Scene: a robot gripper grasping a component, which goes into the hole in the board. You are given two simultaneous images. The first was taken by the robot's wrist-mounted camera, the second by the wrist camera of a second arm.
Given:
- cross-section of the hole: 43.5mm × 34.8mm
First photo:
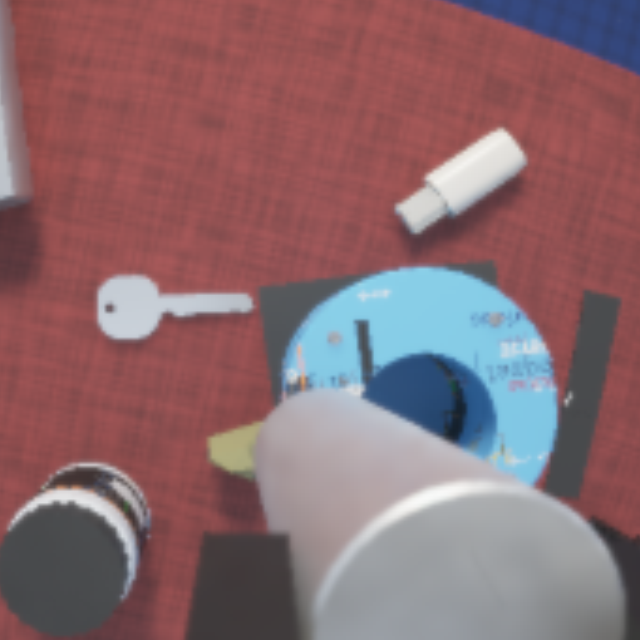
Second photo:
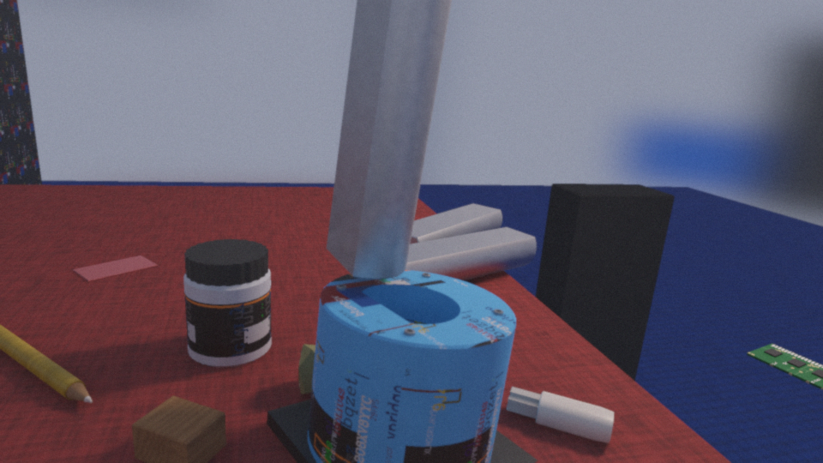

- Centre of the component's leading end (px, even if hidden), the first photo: [324, 458]
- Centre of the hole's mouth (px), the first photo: [426, 425]
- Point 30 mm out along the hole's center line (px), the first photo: [447, 440]
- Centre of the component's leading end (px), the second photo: [362, 262]
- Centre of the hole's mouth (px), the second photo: [409, 302]
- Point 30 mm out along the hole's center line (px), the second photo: [418, 234]
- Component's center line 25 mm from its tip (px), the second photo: [369, 210]
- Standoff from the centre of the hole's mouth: 8.0 mm
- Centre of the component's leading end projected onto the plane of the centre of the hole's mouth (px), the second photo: [360, 278]
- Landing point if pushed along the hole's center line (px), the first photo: [322, 454]
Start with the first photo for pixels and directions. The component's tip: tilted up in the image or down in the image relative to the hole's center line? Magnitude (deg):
0.4 degrees down
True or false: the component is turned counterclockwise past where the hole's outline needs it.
False
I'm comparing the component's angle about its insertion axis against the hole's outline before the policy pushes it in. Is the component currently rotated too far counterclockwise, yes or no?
No.
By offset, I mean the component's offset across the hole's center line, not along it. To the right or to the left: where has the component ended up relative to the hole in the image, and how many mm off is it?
To the left, 30.7 mm
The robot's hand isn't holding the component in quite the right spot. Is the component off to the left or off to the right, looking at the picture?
It's off to the left.
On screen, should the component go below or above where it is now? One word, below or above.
above
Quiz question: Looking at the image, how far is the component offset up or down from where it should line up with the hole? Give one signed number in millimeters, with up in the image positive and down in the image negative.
-8.6 mm
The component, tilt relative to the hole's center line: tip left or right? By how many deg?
3.3 degrees left
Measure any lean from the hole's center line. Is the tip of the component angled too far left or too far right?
Too far left
